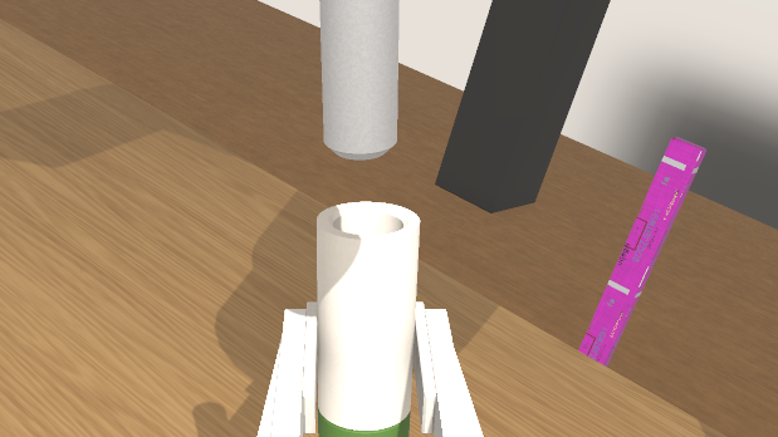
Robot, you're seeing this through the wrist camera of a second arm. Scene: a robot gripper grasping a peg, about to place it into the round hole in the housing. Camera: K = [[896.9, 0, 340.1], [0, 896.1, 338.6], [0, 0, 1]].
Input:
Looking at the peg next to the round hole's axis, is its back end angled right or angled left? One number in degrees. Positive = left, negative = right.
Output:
1
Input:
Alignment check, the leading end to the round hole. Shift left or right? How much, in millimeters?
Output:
1.5 mm right
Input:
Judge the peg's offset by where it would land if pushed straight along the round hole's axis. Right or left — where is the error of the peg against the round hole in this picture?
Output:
Left
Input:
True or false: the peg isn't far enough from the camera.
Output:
True
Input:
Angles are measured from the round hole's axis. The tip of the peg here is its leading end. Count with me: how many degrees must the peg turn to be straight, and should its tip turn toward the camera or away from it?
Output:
4 degrees, toward the camera.
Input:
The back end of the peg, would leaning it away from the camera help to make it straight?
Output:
Yes
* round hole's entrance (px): [368, 219]
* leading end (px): [360, 150]
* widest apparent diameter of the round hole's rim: 71 px
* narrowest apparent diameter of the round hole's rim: 26 px
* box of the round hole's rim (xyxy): [332, 207, 403, 233]
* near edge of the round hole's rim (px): [368, 233]
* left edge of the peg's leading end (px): [334, 150]
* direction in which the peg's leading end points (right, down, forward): [0.02, 0.84, 0.55]
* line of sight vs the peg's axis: 69°
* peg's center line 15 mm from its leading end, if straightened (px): [362, 46]
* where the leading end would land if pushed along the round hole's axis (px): [358, 288]
